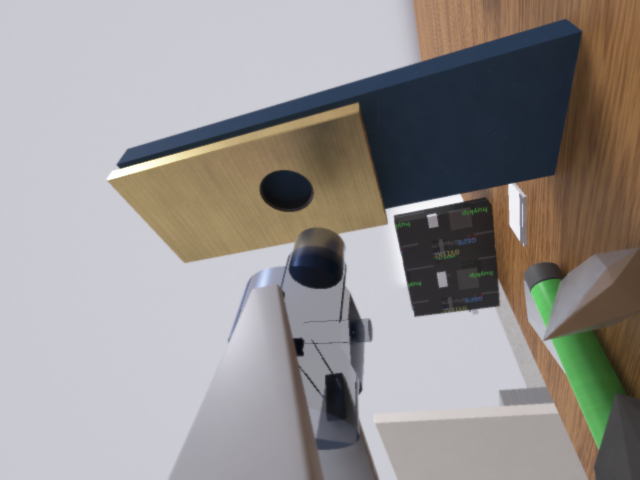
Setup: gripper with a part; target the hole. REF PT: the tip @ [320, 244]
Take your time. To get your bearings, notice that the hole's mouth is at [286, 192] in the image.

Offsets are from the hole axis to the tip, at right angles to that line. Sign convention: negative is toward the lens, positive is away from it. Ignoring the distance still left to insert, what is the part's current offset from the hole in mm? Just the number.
4.6

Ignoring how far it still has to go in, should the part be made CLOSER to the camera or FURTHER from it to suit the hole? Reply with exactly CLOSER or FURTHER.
CLOSER
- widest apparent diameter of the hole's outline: 50 px
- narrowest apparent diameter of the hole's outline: 38 px
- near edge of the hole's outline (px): [287, 172]
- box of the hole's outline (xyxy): [261, 172, 311, 210]
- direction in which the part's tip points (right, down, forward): [0.13, -0.72, 0.68]
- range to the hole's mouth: 15.1 cm
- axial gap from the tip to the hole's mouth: 23.2 mm
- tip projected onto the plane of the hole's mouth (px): [322, 204]
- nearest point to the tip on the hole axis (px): [280, 232]
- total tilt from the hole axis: 5 degrees
